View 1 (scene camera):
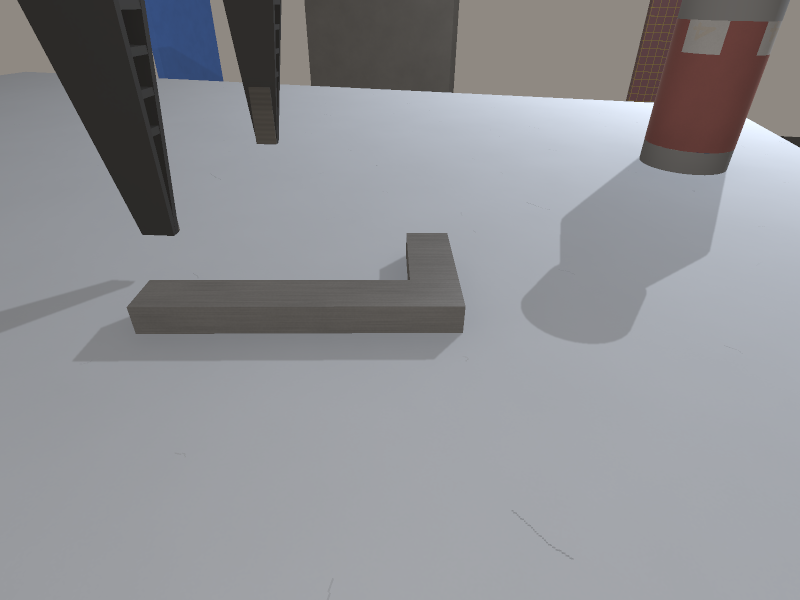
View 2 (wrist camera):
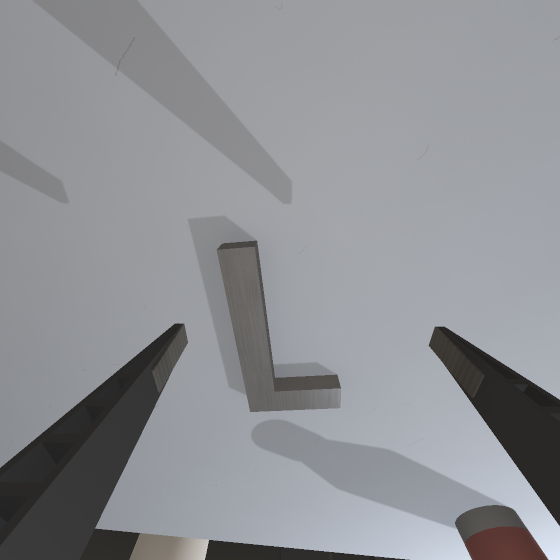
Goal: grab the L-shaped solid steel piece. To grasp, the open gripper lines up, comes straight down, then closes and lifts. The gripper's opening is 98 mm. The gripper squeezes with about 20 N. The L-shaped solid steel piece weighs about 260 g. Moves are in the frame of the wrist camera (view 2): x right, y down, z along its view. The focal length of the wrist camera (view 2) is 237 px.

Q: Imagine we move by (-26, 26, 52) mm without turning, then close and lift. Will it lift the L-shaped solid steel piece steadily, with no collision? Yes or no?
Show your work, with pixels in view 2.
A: Open fingertips: (176, 356) and (334, 358)
Their height above the table: 8 mm
Way in: clear.
The fingers overlap it by 3 mm from their tips.
Width at the pads: 19 mm
Once gripped, the pads press on it about 5° from head-on.
Weight: about 260 g
Center of mass: (269, 354), 8 mm horizontally from the middle of where it's gripped
The pads can hold that.
Answer: Yes
